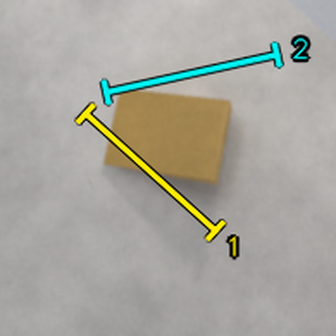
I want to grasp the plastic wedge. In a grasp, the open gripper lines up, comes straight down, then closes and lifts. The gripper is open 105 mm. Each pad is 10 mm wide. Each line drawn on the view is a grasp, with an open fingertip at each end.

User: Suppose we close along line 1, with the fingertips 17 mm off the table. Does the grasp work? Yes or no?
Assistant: No
